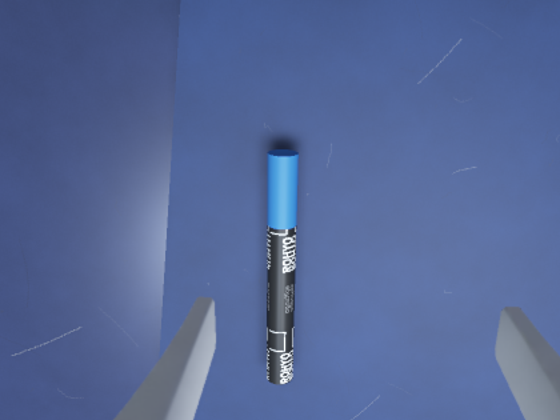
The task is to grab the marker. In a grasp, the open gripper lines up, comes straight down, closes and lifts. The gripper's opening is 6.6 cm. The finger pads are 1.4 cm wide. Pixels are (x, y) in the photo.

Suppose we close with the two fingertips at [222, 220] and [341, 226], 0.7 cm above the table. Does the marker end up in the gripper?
Yes
